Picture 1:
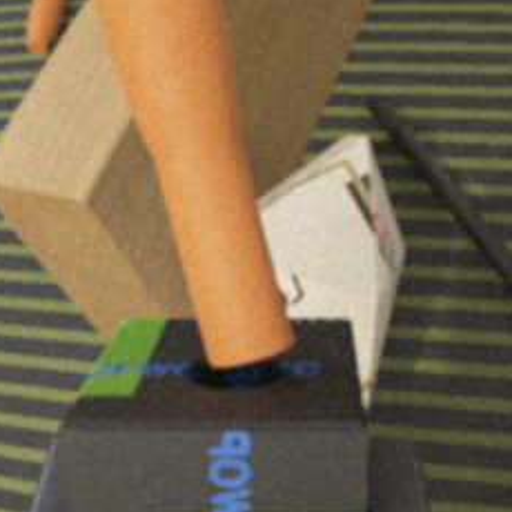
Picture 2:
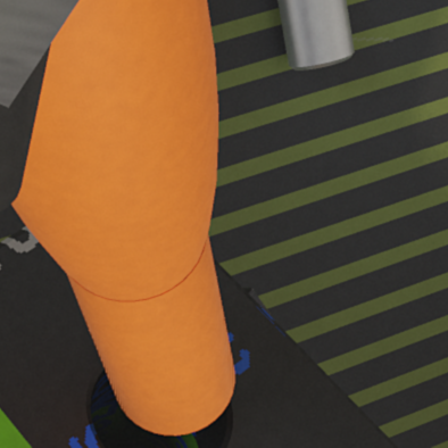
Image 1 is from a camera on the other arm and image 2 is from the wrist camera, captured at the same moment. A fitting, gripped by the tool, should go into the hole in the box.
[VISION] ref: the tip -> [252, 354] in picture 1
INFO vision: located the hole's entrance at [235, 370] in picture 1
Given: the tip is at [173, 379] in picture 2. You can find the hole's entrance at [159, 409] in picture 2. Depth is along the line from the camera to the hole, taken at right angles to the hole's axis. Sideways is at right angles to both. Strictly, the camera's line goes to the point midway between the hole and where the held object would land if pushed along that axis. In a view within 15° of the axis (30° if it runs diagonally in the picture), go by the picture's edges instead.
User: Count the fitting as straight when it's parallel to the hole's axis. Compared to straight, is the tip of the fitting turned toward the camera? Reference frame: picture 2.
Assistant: No

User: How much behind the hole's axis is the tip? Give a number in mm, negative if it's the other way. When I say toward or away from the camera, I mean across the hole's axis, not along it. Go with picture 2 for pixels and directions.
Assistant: 1.8

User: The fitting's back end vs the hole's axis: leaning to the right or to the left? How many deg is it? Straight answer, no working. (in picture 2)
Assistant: 15° left

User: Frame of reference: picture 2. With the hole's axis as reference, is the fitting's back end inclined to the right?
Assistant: no
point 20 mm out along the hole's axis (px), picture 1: [228, 158]
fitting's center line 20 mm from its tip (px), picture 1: [197, 148]
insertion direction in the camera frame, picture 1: [0.01, 0.96, 0.27]
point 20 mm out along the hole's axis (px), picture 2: [226, 261]
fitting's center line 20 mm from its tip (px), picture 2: [131, 233]
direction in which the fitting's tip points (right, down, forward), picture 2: [0.23, 0.57, 0.79]
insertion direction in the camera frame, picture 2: [-0.08, 0.59, 0.80]
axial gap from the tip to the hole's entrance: 1.3 mm
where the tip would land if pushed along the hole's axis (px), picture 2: [170, 387]
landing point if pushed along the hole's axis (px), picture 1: [253, 367]
